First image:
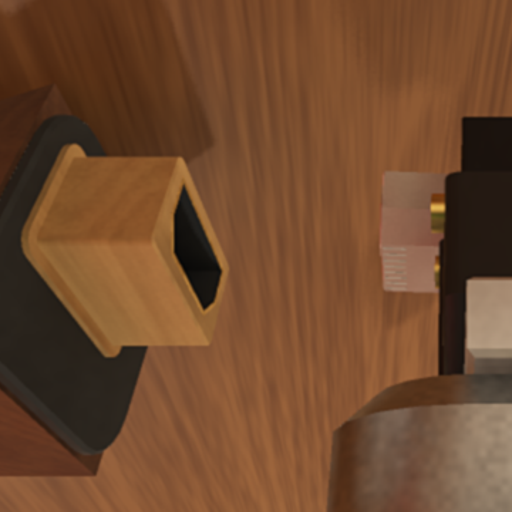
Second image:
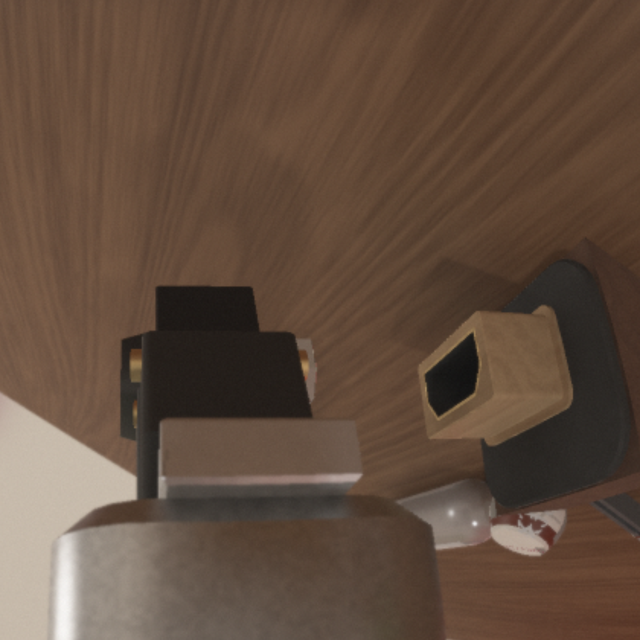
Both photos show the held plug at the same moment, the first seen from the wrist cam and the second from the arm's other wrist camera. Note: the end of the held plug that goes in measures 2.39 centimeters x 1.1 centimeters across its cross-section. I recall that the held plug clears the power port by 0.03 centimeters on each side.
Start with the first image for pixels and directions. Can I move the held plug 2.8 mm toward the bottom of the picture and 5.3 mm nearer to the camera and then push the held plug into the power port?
No. That move goes the wrong way. Swing the held plug's rear end 2 degrees toward the top of the picture and 2 degrees nearer to the camera, pivoting on its tip. Roll it 10 degrees clockwise, as seen from its rear end. Shift the held plug 2.8 mm toward the bottom of the picture and 5.3 mm further from the camera. Then slide it straight in.
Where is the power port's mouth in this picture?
(197, 256)
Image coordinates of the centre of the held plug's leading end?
(383, 239)
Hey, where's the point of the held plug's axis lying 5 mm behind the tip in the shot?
(413, 240)
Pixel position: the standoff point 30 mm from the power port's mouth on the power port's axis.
(369, 256)
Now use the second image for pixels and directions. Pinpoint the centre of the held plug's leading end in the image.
(299, 393)
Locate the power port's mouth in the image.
(451, 379)
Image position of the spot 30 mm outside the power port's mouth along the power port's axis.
(320, 378)
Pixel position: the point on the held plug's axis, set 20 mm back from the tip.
(204, 391)
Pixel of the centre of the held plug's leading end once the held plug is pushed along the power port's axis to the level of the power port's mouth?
(440, 393)
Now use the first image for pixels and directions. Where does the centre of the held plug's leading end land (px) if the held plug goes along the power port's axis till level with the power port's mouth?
(185, 239)
